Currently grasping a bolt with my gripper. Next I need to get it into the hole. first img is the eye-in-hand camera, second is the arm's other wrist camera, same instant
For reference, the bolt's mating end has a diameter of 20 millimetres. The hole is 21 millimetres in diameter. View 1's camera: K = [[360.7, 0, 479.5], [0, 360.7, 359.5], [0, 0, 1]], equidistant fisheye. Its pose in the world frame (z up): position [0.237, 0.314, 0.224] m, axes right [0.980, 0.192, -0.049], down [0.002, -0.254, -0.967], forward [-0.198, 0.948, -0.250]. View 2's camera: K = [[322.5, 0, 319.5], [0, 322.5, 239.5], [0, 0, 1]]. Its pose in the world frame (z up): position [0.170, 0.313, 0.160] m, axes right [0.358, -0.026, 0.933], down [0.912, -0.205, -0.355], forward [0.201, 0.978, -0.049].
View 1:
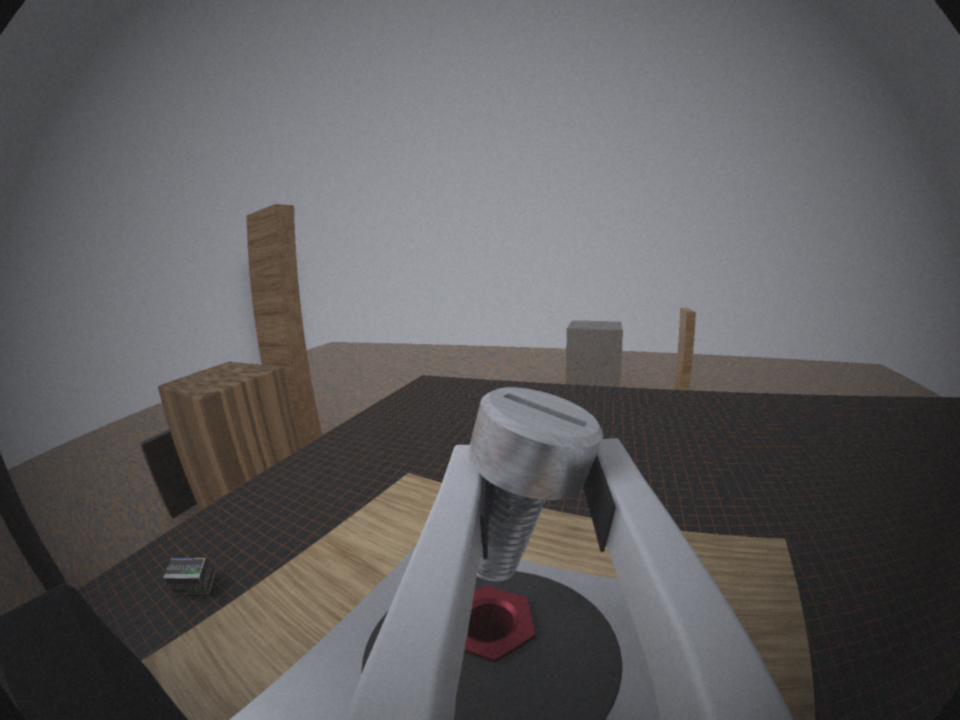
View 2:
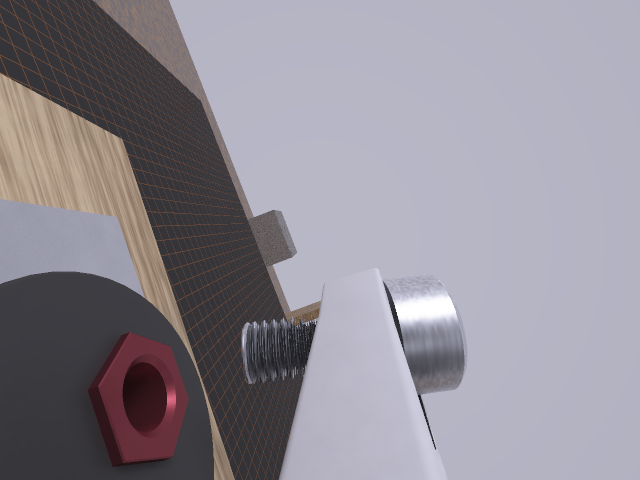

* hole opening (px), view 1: [489, 619]
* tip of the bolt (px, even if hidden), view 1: [490, 564]
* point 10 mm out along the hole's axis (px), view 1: [488, 606]
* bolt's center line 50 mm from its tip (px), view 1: [529, 455]
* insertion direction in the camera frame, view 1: [0.05, 0.97, 0.25]
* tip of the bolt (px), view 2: [246, 352]
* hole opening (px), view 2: [152, 393]
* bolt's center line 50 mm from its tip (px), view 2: [395, 334]
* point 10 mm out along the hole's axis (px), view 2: [180, 383]
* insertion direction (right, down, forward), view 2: [-0.93, 0.36, 0.05]
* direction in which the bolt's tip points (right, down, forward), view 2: [-0.99, 0.10, -0.06]
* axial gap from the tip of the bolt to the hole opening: 31.1 mm
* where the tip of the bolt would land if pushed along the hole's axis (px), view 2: [161, 384]
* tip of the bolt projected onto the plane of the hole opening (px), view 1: [493, 609]
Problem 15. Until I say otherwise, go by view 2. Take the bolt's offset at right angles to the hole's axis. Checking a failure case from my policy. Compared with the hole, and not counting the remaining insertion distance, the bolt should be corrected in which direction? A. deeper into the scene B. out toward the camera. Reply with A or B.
B
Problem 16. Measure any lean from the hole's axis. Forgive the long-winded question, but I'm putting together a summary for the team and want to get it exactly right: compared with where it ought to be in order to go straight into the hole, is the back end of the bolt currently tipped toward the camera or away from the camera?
Away
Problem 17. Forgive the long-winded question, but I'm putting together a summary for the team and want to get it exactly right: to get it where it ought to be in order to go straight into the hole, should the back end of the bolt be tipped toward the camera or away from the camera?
Toward
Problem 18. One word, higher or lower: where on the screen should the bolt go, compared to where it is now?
lower
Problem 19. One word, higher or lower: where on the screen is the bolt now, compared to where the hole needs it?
higher
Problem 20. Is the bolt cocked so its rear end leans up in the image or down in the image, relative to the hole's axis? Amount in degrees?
down, 13°
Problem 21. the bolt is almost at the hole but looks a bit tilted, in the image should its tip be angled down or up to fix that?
its tip should be angled down.
